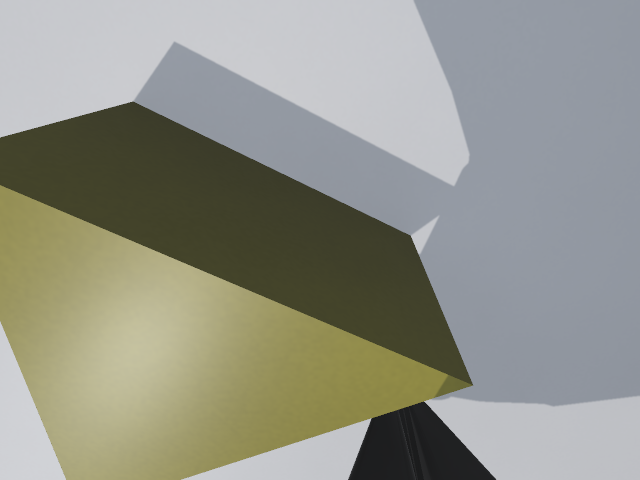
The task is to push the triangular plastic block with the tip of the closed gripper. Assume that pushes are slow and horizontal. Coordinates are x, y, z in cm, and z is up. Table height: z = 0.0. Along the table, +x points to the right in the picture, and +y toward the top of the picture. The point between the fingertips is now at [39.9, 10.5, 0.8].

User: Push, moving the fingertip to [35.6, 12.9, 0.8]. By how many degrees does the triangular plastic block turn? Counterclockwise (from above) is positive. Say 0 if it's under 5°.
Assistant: -28

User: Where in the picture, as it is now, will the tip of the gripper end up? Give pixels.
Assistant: [192, 317]

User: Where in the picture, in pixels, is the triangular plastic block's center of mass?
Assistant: [215, 286]

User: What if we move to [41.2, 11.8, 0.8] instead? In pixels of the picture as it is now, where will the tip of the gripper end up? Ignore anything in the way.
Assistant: [472, 365]

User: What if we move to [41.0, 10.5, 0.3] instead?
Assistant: [443, 393]
